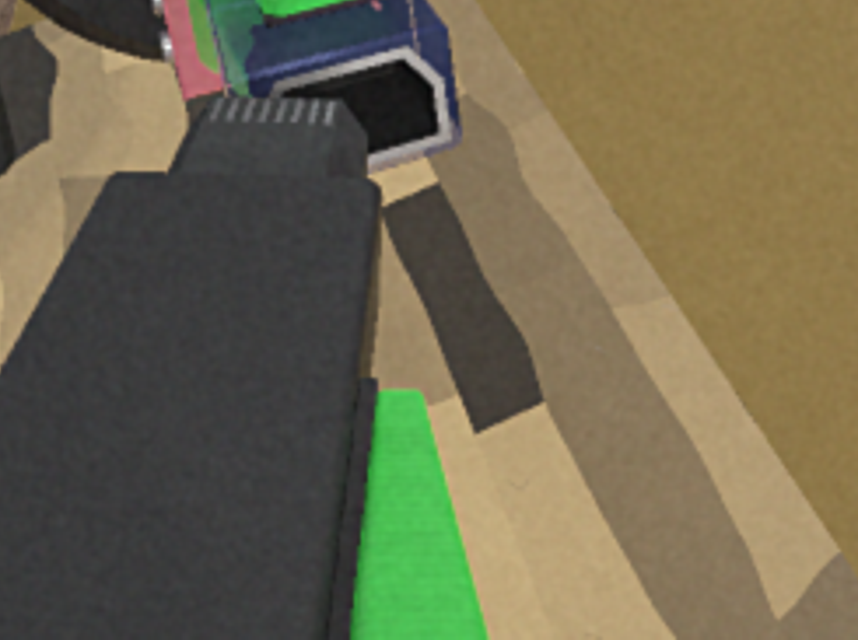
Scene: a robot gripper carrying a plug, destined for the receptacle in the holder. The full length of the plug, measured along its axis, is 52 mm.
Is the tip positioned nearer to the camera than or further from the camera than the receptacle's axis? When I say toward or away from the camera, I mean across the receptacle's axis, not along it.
Nearer

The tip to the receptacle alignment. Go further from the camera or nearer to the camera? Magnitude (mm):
Further, 2.6 mm

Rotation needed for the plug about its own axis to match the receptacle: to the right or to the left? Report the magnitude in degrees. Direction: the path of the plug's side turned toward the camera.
Left, 10°

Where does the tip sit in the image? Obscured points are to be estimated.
[278, 140]

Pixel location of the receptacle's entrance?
[351, 116]

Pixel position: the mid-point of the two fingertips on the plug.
[184, 461]

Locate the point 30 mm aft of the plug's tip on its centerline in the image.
[182, 443]

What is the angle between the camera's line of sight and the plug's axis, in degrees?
32°

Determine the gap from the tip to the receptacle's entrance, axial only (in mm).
3.3 mm

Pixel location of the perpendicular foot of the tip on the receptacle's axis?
[359, 135]

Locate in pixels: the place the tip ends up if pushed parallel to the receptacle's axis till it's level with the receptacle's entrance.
[272, 121]

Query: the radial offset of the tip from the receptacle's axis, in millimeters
6.7 mm

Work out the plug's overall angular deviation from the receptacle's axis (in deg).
18°
